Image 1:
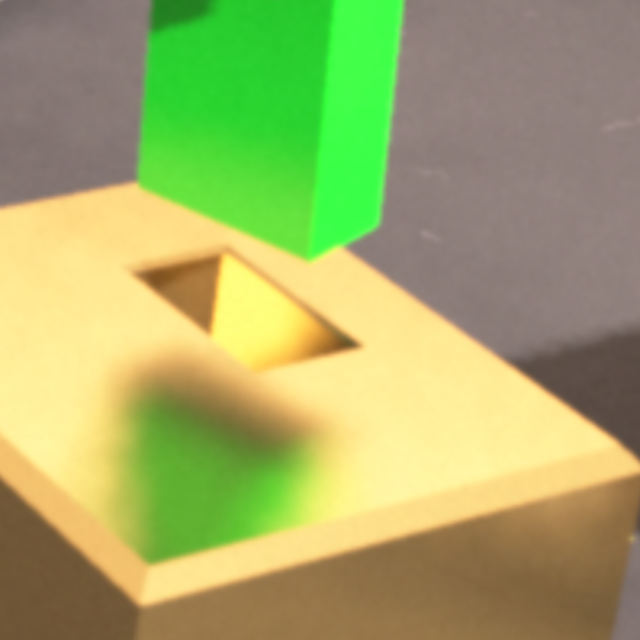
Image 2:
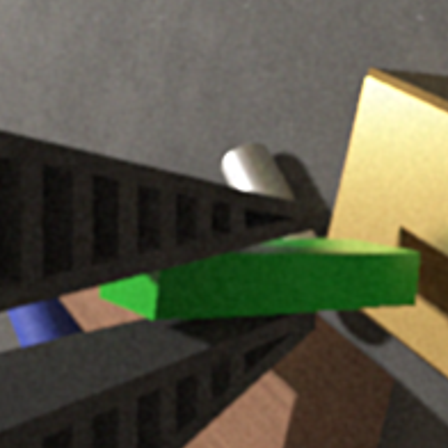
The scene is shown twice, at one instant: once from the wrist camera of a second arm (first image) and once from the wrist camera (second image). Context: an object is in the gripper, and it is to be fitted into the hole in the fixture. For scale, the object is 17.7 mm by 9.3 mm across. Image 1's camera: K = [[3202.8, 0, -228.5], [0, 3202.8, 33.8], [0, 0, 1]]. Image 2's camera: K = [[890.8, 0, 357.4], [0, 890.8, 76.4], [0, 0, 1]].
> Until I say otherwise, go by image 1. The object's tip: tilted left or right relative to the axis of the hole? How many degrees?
3 degrees right
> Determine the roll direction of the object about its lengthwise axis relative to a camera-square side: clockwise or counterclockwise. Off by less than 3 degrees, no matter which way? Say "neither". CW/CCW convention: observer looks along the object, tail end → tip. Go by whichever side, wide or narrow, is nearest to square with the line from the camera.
Clockwise
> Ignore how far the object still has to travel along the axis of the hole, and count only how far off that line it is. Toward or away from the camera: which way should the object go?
Away from the camera
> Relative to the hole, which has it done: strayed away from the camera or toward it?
toward
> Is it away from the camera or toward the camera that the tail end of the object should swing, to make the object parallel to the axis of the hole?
Away
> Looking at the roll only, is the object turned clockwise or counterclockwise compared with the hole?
Counterclockwise
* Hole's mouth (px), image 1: (240, 305)
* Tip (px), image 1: (256, 206)
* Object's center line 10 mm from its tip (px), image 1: (266, 98)
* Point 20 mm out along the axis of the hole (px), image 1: (271, 91)
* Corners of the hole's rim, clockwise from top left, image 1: (128, 267), (225, 247), (357, 345), (257, 368)
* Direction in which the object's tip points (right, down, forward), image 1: [-0.02, 0.90, 0.43]
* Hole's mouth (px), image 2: (425, 273)
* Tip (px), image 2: (384, 271)
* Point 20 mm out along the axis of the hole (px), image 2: (343, 280)
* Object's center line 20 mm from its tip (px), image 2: (297, 272)
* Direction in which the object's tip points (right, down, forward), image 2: [0.75, 0.13, 0.65]
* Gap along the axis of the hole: 10.0 mm
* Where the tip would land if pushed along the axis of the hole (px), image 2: (423, 267)
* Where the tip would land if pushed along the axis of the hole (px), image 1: (241, 312)
